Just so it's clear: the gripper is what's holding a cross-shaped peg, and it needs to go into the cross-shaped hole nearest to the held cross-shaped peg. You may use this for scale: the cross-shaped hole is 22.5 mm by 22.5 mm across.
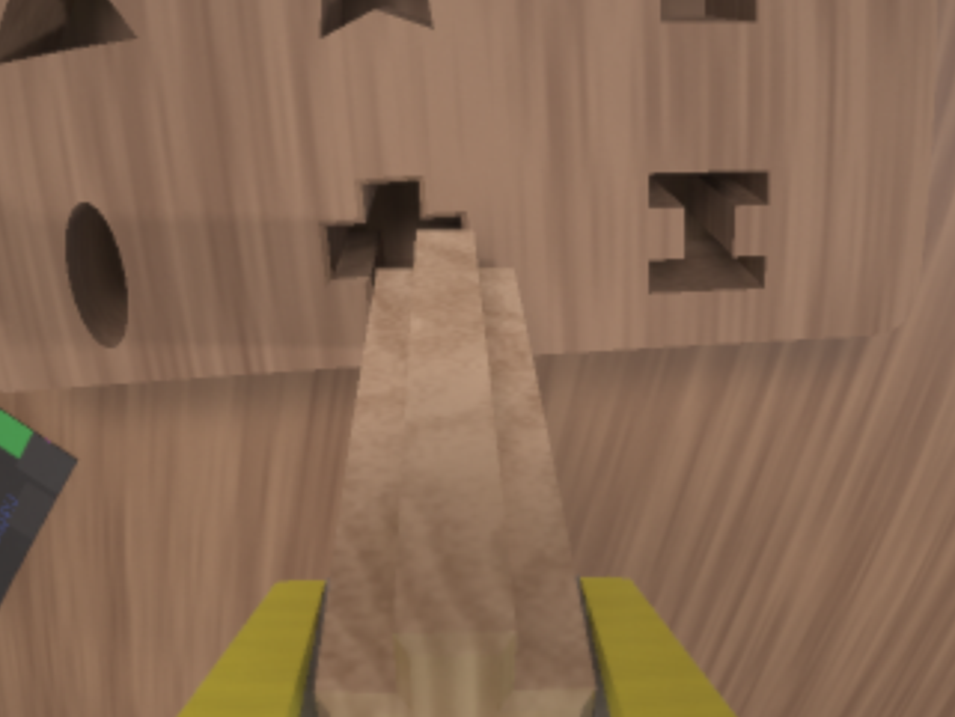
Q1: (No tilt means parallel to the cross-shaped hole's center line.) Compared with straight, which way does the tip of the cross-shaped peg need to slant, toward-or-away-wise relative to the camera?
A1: Away from the camera

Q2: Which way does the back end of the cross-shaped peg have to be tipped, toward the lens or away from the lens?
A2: Toward the lens

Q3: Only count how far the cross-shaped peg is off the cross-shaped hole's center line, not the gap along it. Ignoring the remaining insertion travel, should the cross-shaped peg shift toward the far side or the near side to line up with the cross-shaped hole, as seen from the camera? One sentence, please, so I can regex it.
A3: It should shift toward the near side.

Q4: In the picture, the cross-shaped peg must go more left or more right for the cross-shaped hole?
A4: More left

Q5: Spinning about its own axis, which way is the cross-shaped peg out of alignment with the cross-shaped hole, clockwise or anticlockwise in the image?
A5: It's out clockwise.
